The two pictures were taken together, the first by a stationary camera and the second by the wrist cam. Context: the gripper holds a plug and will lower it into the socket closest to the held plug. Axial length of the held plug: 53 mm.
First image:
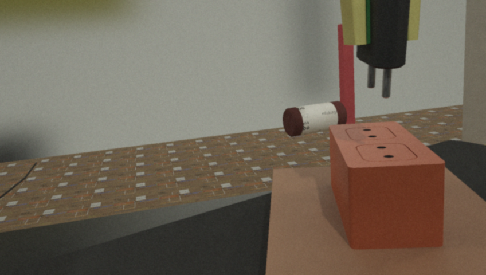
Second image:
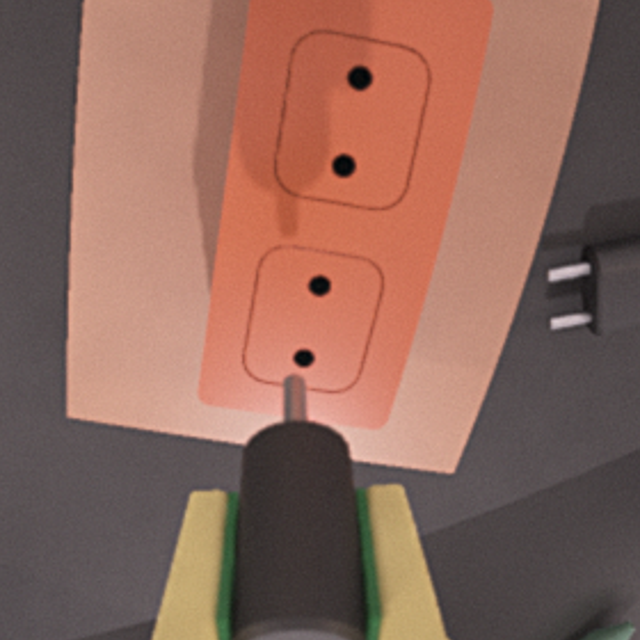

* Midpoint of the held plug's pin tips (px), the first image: [378, 92]
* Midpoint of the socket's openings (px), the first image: [384, 151]
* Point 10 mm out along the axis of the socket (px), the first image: [384, 134]
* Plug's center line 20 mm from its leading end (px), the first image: [380, 55]
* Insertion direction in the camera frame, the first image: [0.08, 0.97, 0.23]
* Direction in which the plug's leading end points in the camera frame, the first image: [0.06, 0.92, 0.38]
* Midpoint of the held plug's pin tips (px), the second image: [295, 419]
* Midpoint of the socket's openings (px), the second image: [311, 323]
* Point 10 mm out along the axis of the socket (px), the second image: [314, 343]
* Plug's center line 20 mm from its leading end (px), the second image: [297, 501]
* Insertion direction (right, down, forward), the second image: [0.11, -0.54, 0.84]
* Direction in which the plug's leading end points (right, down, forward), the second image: [0.10, -0.66, 0.74]
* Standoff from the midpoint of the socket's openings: 34.6 mm
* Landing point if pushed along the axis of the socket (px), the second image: [291, 333]
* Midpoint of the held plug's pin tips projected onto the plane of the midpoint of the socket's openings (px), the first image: [378, 153]
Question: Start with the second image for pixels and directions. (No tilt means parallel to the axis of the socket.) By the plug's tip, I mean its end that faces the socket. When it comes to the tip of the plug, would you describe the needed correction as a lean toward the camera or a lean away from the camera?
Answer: Away
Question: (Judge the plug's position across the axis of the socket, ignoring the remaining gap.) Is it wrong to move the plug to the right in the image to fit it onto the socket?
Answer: No
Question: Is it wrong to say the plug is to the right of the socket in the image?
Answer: Yes
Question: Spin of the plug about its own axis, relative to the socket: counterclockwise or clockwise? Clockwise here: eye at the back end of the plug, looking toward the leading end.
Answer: Counterclockwise
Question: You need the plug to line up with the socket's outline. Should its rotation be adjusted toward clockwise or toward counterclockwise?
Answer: It should be adjusted toward clockwise.
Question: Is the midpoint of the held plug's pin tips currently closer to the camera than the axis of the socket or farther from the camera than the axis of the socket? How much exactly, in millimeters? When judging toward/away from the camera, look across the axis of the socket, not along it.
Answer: 2.3 mm farther
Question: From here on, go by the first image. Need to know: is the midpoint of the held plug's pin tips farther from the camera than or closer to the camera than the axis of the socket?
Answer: Closer
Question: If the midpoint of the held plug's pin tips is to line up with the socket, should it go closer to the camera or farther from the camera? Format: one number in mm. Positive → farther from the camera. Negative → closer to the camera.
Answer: 4.2
